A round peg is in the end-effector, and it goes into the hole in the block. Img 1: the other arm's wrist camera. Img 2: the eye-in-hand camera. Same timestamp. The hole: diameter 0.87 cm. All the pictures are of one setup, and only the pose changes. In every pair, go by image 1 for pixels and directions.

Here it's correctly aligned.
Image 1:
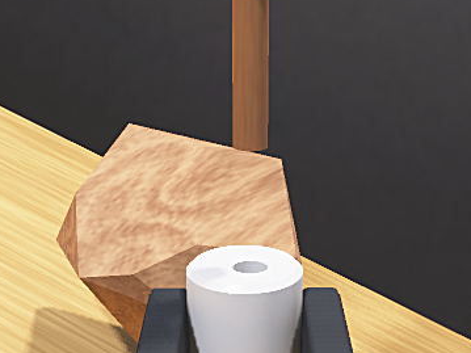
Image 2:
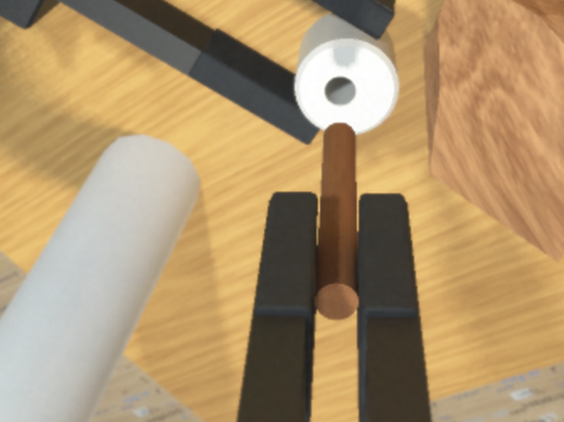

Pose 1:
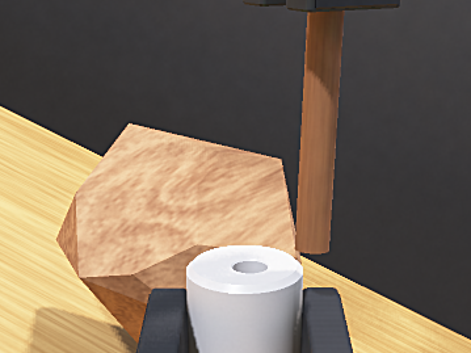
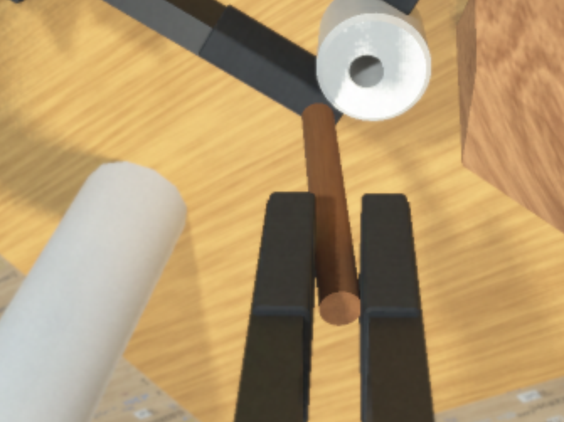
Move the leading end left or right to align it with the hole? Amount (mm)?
Left, 14.7 mm
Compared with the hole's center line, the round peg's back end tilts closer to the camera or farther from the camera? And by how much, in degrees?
Farther, 7.0 deg
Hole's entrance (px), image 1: (250, 265)
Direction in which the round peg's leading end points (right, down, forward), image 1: [-0.04, 0.97, 0.23]
